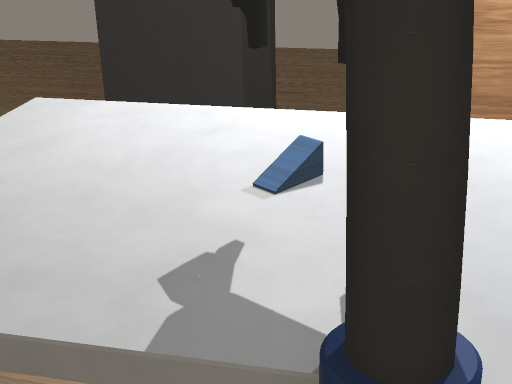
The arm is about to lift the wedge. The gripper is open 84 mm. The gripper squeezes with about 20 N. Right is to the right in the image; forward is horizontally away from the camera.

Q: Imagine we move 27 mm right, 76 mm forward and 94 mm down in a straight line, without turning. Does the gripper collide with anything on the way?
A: No
